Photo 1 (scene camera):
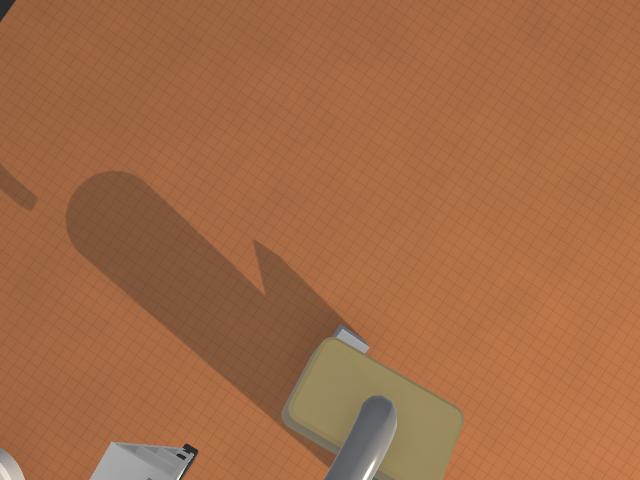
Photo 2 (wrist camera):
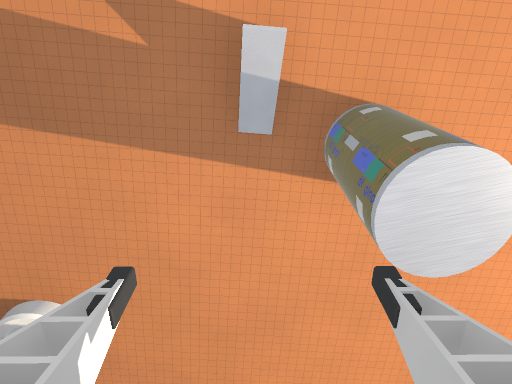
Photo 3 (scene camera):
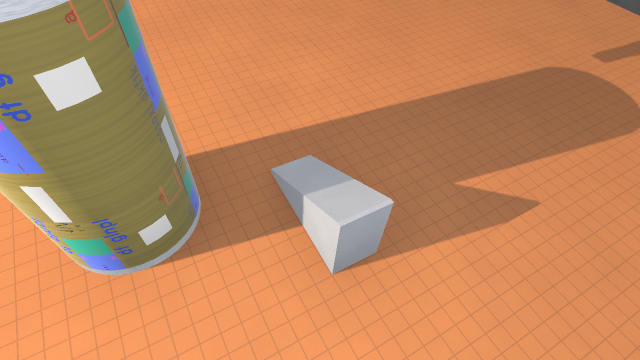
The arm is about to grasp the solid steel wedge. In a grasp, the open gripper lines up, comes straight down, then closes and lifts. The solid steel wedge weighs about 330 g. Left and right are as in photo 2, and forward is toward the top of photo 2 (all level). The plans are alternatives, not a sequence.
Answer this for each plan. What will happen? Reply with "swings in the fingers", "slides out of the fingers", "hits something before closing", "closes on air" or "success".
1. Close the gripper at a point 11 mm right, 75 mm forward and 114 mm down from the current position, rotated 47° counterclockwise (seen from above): slides out of the fingers
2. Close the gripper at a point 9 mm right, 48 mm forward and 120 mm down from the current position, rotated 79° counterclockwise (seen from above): hits something before closing
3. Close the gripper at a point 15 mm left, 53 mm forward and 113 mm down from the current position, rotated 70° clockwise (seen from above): closes on air
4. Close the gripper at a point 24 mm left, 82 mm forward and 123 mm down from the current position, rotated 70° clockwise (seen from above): slides out of the fingers
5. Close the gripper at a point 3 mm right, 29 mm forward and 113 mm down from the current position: hits something before closing
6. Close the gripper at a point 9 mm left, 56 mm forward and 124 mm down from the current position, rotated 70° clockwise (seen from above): slides out of the fingers
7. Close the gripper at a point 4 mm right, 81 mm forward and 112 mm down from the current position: success
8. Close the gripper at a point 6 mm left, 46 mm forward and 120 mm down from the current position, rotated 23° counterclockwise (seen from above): slides out of the fingers
